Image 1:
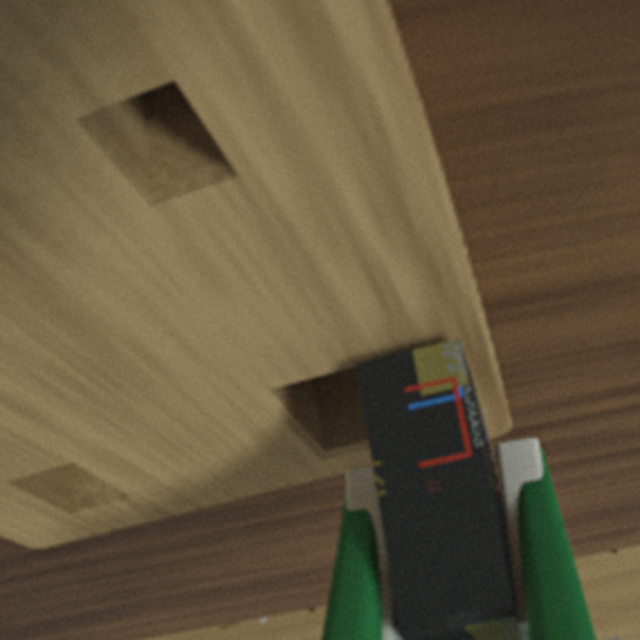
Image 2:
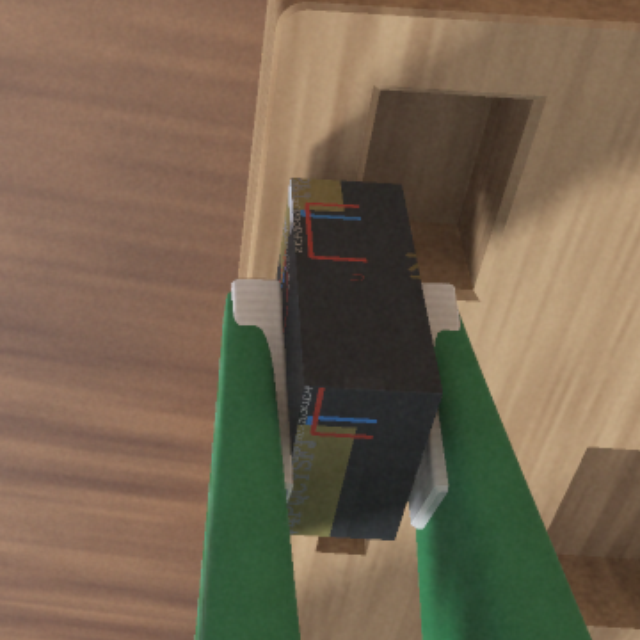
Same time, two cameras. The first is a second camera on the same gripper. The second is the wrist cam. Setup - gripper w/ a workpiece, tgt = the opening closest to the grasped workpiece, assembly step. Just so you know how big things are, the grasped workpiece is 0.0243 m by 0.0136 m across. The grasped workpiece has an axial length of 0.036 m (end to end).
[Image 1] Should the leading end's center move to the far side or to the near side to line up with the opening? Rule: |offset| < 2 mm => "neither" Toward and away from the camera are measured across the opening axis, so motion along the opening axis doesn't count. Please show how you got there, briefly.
Image 1: leading end at (424, 388), opening at (355, 413)
Image 2: leading end at (331, 259), opening at (431, 202)
Let g be the gap along the axis, d the offset away from image 1's camera, and s the offset to the right in image 1
s ≈ 10.3 mm
In image 1 it looks -1.8 mm out along the axis: 0.92 g + 0.39 d - 0.02 s = -1.8
In image 2 it looks 3.9 mm out along the axis: 0.58 g - 0.7 d - 0.41 s = 3.9
Solving: g = 2.4 mm, d = -9.7 mm
Answer: far side
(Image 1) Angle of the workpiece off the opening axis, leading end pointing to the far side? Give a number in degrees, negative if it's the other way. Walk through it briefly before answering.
If it were straight, the workpiece would be seen about 66° from end-on
It's seen about 65° from end-on
Its tail end leans 66 - 65 = 1° to the near side, so its leading end points to the far side
Answer: 1
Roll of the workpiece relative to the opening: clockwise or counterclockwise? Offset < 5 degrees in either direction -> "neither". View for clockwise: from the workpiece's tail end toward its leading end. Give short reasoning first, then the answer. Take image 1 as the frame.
Across its leading end, its midline runs from (377, 399) to (472, 377)
Matched to the opening, that would run from (377, 399) to (472, 377)
So it's rolled about 0°
Answer: neither
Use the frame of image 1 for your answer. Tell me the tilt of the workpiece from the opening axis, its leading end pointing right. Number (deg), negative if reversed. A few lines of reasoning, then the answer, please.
Leading end at (424, 388)
30 mm back along its center line: (463, 598)
If it were straight, that would be at (466, 599)
The difference has a component of 3.3 px left
At about 7.78 px/mm, that's 3.3 / 7.78 = 0.4 mm
Its tail end leans asin(0.4 / 30) = 1° that way, so its leading end points right
Answer: 1
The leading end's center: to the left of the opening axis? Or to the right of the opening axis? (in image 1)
right
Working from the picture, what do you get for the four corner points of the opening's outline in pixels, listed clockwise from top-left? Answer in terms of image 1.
(267, 393), (393, 360), (430, 431), (325, 457)
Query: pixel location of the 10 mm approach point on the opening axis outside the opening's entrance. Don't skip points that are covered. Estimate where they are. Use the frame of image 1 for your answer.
(367, 475)
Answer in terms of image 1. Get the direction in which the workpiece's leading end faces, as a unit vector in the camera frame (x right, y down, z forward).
[-0.13, -0.95, 0.28]
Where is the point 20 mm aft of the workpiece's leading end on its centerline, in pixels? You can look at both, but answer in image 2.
(342, 366)
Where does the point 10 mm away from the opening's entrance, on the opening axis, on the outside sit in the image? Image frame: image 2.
(442, 250)
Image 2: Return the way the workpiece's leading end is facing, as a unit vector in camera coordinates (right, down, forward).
[0.04, -0.72, 0.70]
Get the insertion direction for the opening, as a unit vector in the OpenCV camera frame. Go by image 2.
[0.05, -0.70, 0.71]
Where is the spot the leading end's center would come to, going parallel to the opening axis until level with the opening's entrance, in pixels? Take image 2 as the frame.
(330, 248)
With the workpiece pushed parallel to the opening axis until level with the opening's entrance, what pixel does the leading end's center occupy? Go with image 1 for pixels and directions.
(421, 373)
